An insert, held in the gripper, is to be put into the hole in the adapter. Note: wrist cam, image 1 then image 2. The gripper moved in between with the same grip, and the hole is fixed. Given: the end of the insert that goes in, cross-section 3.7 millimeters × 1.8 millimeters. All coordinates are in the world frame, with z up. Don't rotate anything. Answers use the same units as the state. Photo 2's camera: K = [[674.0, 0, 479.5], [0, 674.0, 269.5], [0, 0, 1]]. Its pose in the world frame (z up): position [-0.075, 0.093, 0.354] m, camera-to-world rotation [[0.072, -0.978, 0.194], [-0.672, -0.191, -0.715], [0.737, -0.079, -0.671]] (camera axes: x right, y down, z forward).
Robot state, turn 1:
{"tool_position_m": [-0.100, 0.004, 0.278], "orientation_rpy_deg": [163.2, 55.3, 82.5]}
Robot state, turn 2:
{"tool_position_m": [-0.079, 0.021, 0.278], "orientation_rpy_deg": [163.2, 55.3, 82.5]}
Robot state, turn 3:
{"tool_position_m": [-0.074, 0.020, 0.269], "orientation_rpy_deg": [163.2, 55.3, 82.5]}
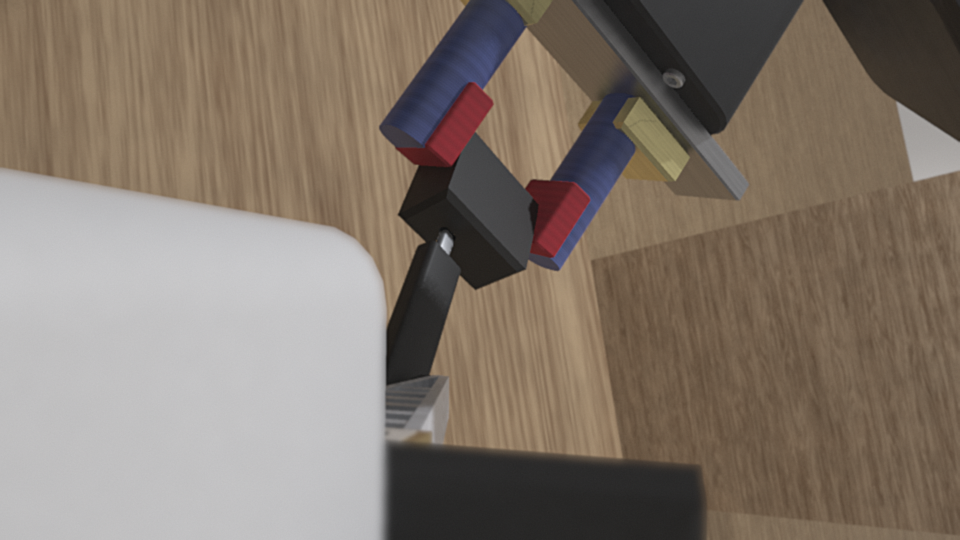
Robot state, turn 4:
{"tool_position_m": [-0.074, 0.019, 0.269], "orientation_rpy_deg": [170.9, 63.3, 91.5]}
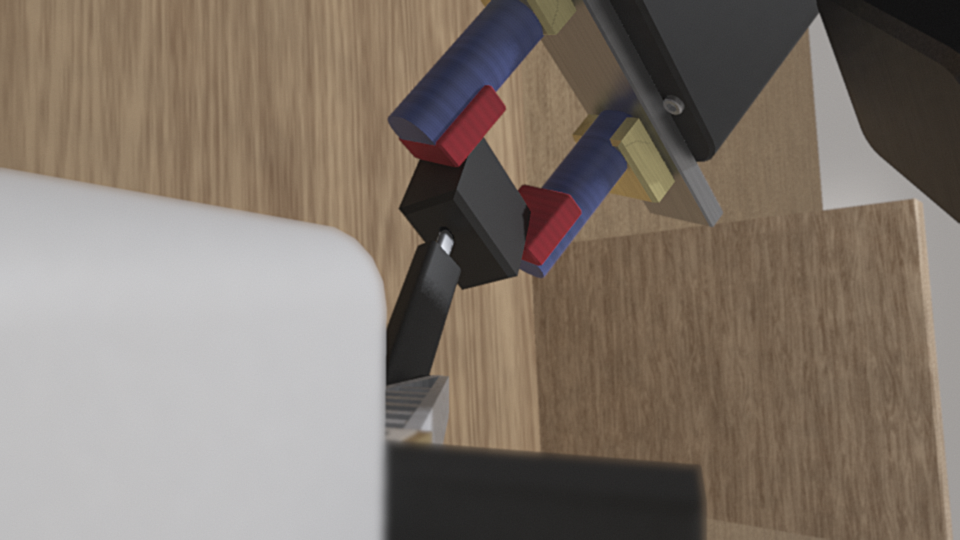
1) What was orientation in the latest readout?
[170.9, 63.3, 91.5]
